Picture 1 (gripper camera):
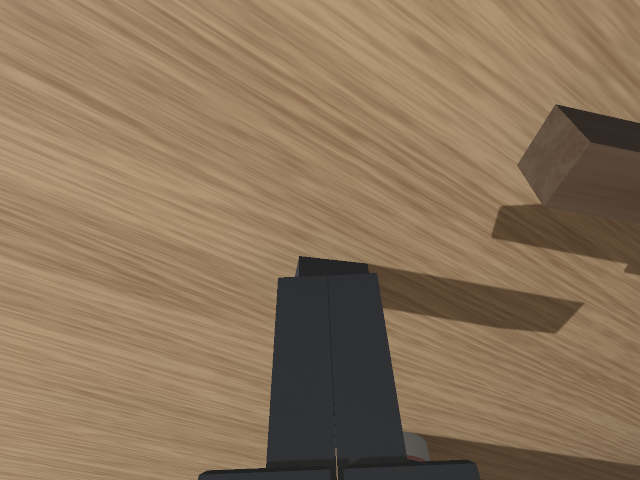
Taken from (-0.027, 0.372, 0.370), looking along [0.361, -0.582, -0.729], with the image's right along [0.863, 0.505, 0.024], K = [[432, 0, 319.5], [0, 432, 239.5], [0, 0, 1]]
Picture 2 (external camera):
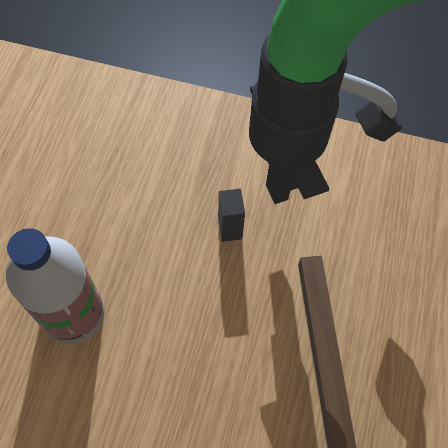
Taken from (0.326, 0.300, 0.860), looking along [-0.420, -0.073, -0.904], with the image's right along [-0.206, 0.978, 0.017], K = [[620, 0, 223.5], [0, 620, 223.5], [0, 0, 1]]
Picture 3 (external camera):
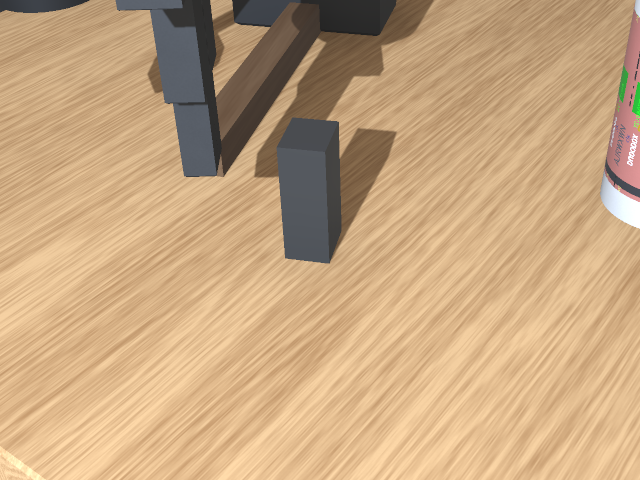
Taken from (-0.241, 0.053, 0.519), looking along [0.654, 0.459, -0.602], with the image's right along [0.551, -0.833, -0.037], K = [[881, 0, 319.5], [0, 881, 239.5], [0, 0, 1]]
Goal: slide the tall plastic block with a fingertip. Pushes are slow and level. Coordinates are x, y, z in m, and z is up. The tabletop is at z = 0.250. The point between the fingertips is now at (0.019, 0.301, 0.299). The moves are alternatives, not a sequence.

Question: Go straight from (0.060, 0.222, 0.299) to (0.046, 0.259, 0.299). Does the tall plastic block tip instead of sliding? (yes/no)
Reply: yes

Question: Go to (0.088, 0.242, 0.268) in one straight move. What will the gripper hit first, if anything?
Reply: The tall plastic block

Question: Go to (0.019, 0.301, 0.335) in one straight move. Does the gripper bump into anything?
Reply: No

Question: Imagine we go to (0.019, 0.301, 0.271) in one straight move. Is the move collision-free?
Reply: Yes
